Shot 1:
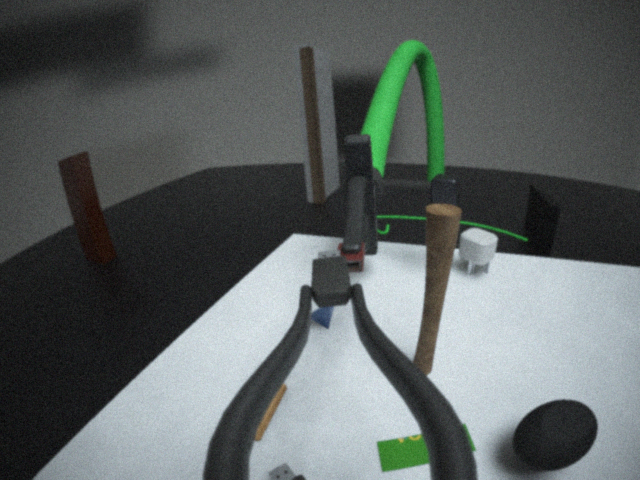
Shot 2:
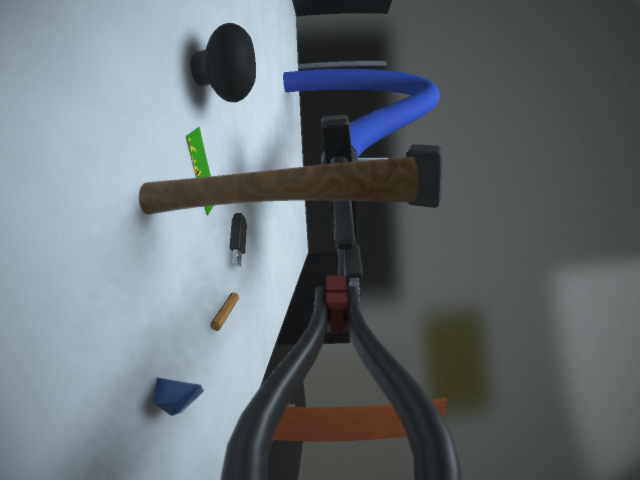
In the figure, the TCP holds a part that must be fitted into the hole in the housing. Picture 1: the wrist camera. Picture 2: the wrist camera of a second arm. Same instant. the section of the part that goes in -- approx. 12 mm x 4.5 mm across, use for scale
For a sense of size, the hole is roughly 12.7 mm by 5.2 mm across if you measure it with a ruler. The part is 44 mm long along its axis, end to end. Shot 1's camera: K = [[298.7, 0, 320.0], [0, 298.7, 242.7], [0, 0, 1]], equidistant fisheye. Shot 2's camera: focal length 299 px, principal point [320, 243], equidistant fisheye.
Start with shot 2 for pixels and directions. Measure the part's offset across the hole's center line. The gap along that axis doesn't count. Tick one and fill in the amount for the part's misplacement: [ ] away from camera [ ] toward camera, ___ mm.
Away from camera, 10.8 mm
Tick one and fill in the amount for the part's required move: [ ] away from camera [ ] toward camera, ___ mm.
Toward camera, 10.8 mm
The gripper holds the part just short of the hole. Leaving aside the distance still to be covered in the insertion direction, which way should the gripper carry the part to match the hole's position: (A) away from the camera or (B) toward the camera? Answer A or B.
B
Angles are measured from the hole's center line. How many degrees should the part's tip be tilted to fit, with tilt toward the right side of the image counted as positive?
2°
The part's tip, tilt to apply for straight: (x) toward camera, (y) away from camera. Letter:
x
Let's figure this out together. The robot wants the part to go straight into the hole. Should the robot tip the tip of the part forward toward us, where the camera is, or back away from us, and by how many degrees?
Forward toward us, 10 degrees.
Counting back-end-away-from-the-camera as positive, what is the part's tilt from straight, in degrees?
-10 degrees
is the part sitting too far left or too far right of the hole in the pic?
too far right
